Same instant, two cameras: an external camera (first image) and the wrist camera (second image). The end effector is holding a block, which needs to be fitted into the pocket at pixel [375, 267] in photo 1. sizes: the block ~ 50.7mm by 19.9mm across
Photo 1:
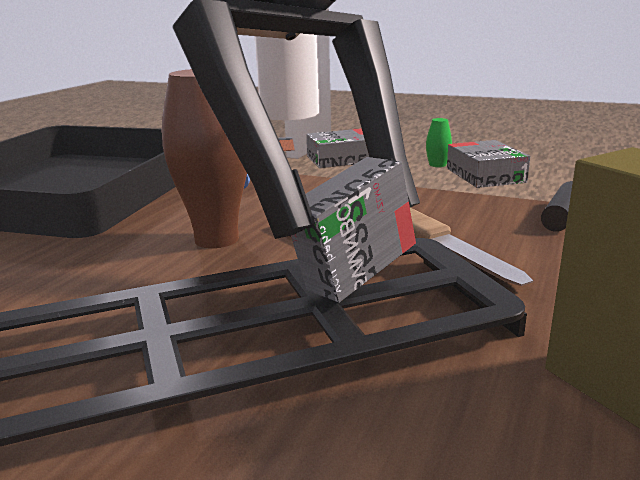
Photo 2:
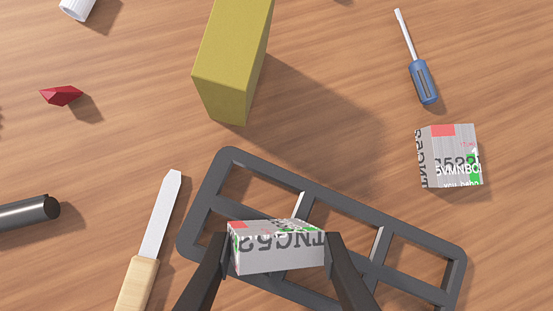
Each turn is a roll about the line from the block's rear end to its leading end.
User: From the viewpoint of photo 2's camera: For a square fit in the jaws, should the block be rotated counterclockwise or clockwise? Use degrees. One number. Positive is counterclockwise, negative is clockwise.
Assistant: 1

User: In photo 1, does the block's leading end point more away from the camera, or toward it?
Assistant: Away

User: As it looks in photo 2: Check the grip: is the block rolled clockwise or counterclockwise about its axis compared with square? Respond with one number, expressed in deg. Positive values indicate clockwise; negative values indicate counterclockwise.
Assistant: 1
